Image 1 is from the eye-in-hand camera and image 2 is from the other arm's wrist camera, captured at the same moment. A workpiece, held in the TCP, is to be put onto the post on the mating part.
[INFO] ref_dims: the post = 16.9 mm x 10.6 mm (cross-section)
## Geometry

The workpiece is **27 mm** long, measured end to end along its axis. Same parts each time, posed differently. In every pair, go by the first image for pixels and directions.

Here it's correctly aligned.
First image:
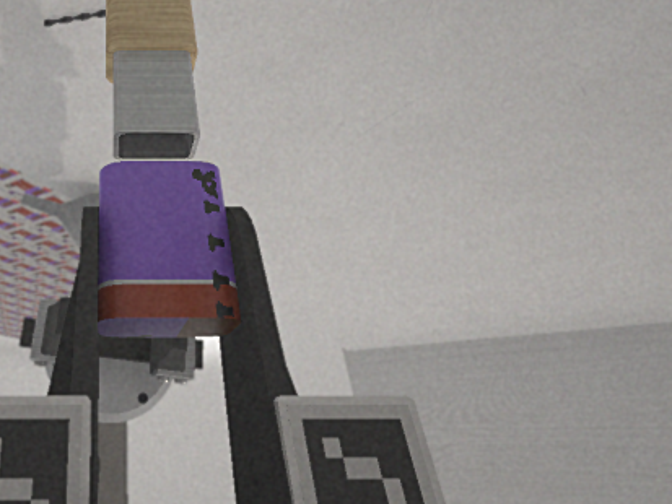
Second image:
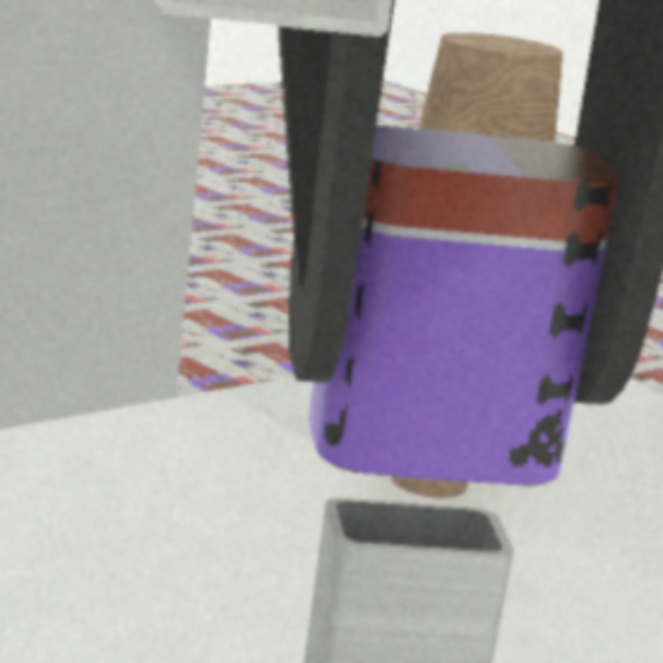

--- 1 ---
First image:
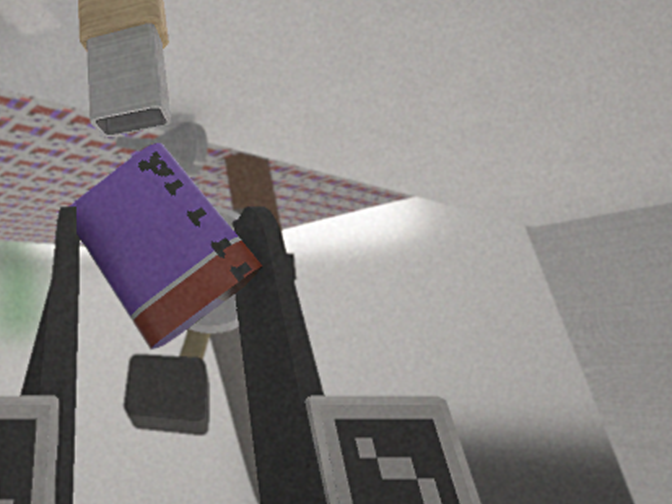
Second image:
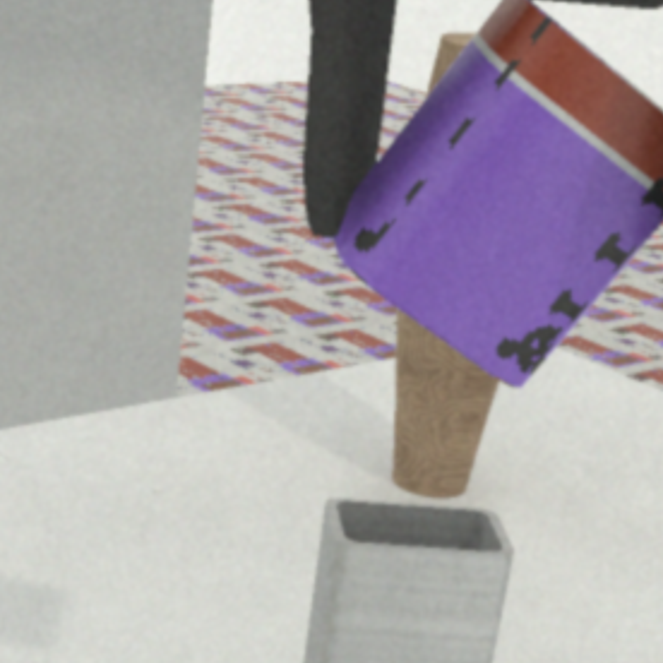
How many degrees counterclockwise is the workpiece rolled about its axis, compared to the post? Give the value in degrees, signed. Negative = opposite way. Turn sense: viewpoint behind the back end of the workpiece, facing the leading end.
-1
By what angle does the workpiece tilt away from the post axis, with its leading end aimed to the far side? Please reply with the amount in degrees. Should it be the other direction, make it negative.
+7
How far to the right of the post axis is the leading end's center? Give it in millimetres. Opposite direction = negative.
-3.3
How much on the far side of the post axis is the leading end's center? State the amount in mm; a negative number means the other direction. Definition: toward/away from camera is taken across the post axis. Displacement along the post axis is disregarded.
-9.8

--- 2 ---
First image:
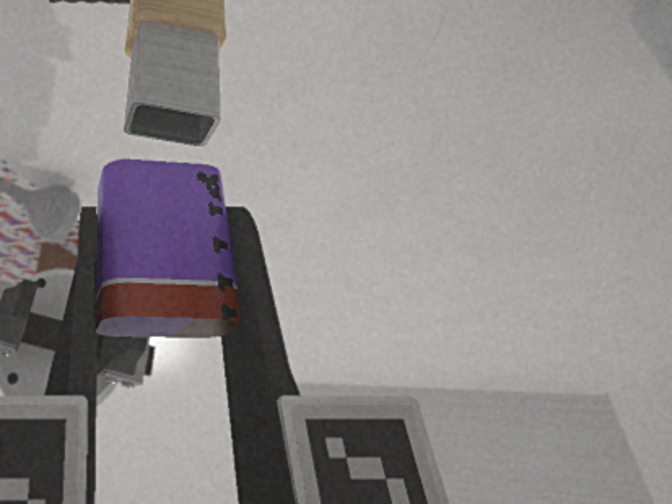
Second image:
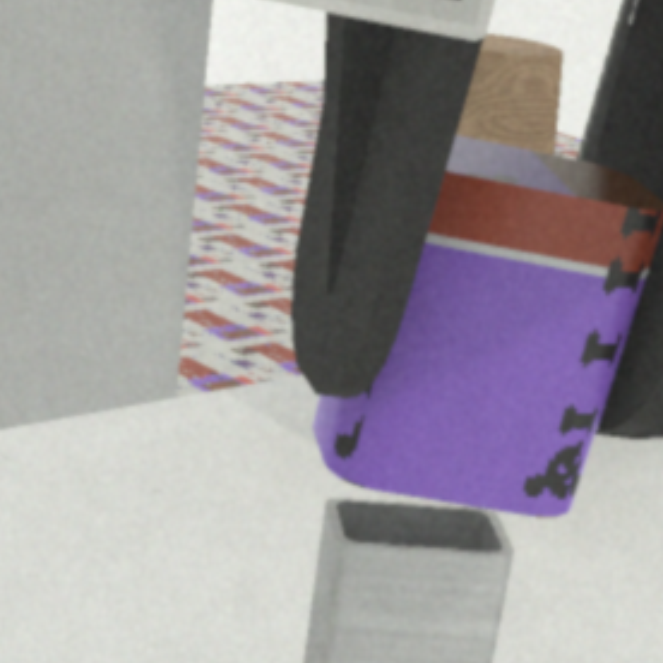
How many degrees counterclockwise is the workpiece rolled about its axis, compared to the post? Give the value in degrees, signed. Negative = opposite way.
+1
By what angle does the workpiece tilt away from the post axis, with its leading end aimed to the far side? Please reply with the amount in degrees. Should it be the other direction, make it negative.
-1
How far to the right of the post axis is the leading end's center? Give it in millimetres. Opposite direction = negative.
-2.0
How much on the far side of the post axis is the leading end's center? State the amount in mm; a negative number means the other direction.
+6.5

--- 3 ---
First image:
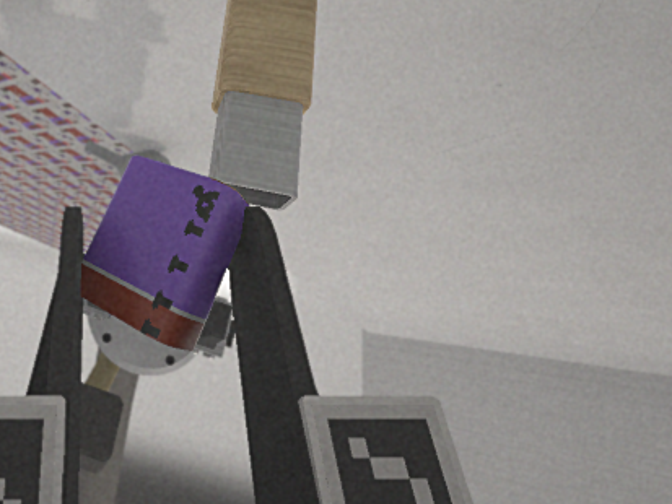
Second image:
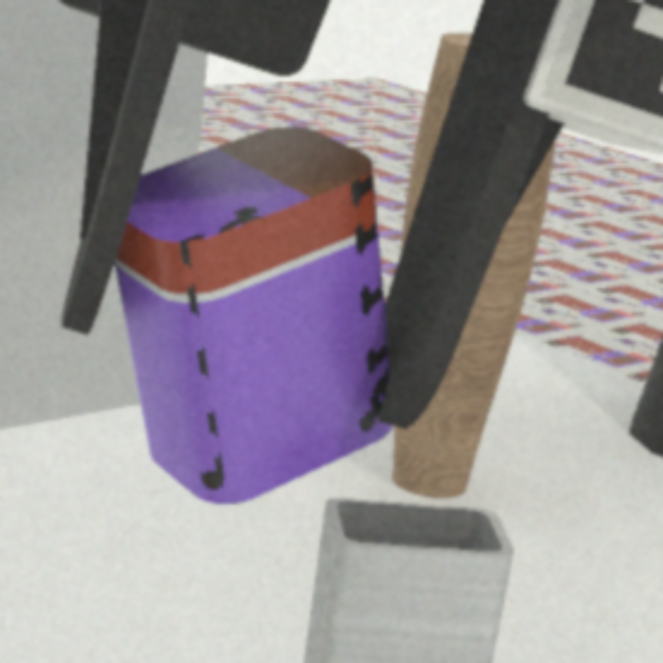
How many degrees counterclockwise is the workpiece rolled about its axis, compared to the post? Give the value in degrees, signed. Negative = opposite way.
+29
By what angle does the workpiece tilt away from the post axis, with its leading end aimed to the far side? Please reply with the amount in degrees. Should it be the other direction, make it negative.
-8
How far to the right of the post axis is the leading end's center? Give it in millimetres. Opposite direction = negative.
-11.5
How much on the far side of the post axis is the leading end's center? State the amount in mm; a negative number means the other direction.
-12.8
